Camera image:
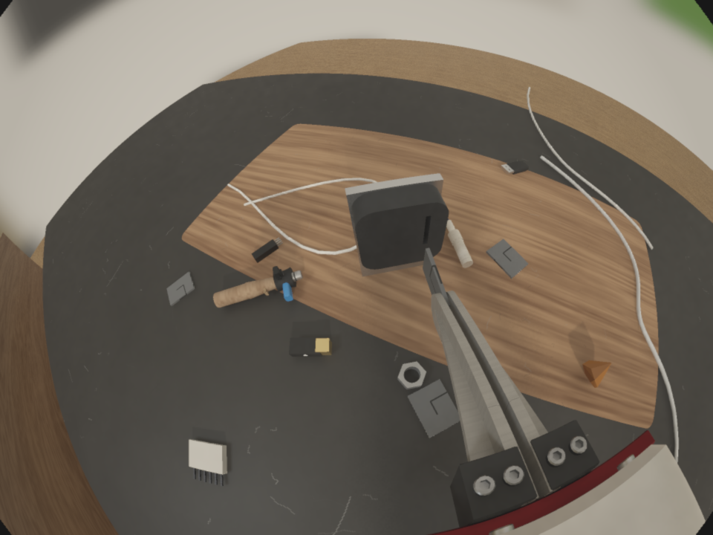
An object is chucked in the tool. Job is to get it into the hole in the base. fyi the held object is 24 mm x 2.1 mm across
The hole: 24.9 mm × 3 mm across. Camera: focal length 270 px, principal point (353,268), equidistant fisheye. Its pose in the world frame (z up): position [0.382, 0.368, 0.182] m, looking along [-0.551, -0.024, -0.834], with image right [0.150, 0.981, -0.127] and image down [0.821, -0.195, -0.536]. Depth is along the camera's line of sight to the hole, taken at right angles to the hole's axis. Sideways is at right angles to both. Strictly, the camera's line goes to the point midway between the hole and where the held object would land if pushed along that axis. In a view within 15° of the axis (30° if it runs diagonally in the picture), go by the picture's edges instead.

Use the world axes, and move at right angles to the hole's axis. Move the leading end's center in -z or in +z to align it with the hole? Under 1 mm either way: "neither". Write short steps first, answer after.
Move right ≈ 6.2 mm, along [0.01, 0.95, 0.30]
Move away from the camera ≈ -1.5 mm, along [0.00, 0.30, -0.95]
z: 6.2 × 0.3 + -1.5 × -0.95 = 3.3 mm
Answer: +z

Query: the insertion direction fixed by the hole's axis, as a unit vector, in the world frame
[-1.00, 0.01, 0.00]

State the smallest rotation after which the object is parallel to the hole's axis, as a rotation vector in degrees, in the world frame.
[0, -7, -3]

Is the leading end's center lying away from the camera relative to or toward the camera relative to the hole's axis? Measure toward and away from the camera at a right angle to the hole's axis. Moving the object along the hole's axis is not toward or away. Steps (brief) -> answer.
Leading end at (425,258), hole at (426,230)
Gap along the axis ≈ 16.4 mm
Pushed straight in, it lands at (417,235)
Its miss has a component of 1.5 px away from the camera
Scale that way ≈ 1.03 px/mm
Offset = 1.5 / 1.03 = 1.5 mm
Answer: Away

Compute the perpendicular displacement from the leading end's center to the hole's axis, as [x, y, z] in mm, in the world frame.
[0.1, 5.4, 3.3]

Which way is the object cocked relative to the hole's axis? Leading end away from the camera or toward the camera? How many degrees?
Toward, 8 degrees

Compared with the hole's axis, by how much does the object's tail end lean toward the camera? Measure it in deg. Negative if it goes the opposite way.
-8
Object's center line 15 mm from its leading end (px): (434,282)
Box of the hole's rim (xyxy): [422, 215, 431, 244]
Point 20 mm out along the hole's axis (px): (437,258)
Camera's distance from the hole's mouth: 15.8 cm
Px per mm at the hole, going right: 1.7
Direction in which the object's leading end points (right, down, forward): [-0.21, -0.87, 0.44]
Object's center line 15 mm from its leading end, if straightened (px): (433,281)
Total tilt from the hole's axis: 8 degrees
